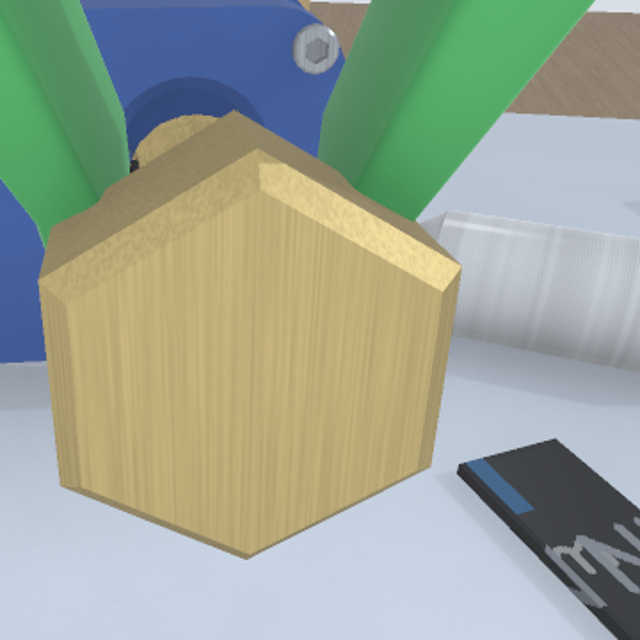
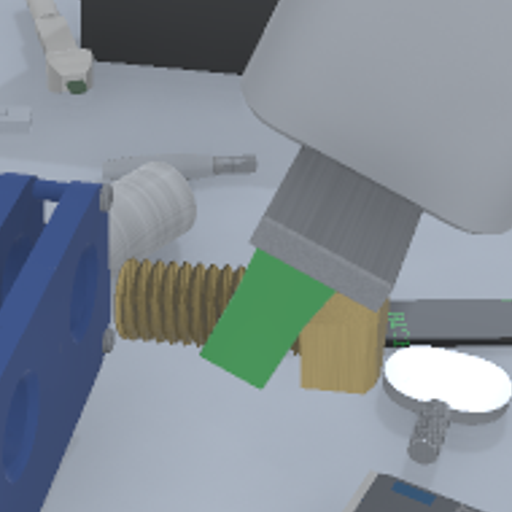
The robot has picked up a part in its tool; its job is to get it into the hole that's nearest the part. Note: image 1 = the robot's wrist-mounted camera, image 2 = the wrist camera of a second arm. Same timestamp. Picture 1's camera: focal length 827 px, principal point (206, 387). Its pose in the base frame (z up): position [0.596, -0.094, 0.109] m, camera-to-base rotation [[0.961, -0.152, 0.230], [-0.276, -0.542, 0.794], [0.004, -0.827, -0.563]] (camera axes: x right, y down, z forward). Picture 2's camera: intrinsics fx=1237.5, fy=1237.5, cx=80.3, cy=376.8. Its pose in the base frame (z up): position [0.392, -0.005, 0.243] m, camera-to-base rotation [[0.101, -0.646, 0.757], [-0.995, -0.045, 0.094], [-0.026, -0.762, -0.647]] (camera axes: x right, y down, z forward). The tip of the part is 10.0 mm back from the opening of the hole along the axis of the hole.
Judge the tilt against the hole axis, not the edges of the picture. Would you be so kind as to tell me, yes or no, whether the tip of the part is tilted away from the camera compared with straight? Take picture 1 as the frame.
Yes
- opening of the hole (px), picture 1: (190, 161)
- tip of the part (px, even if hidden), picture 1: (196, 185)
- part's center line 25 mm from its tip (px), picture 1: (212, 244)
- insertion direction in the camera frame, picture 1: [-0.10, -0.56, 0.82]
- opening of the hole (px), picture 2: (84, 292)
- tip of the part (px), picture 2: (125, 298)
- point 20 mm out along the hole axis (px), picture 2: (166, 305)
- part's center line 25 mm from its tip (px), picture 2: (229, 307)
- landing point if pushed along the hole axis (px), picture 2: (84, 292)
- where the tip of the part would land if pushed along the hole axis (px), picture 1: (190, 161)
